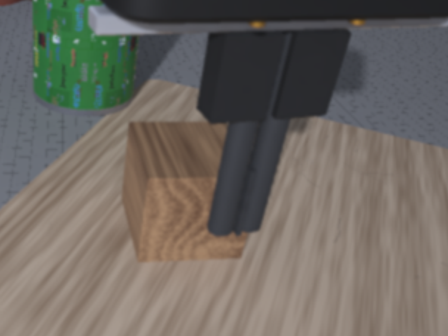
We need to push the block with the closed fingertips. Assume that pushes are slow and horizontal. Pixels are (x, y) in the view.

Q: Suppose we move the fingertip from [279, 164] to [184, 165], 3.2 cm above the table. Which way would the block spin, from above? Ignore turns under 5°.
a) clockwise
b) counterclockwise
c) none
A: b
